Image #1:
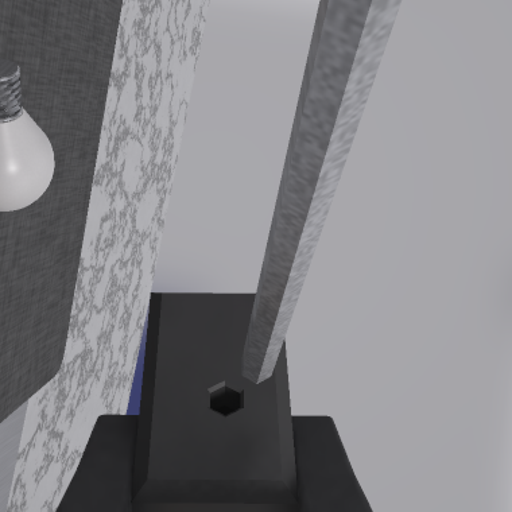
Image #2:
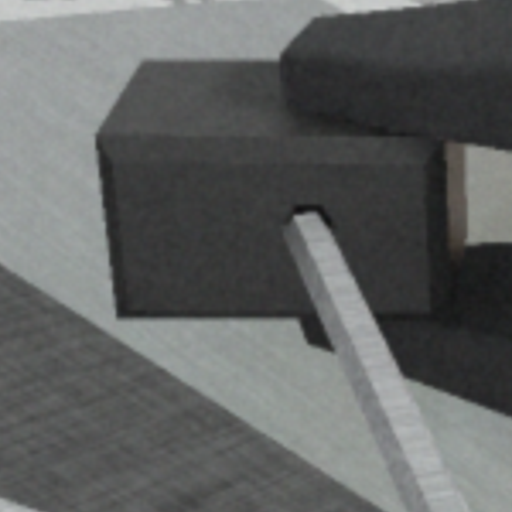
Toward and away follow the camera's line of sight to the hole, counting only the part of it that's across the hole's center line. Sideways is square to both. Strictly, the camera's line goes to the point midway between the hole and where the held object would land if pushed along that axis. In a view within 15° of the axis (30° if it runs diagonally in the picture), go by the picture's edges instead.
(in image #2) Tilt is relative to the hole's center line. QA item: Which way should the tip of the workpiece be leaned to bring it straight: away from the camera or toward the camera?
The tip should be leaned 9.1° toward the camera.
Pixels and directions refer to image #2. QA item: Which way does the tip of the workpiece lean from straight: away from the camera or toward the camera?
The tip leans 9.1° away from the camera.
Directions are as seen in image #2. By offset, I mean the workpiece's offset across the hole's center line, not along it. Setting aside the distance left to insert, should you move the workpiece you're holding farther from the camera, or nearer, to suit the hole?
Farther
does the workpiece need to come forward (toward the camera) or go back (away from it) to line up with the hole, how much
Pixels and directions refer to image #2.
back, 2.9 mm
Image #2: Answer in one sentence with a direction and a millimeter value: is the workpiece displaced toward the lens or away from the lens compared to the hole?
It is displaced 2.9 mm toward the lens.
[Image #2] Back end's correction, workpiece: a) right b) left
b
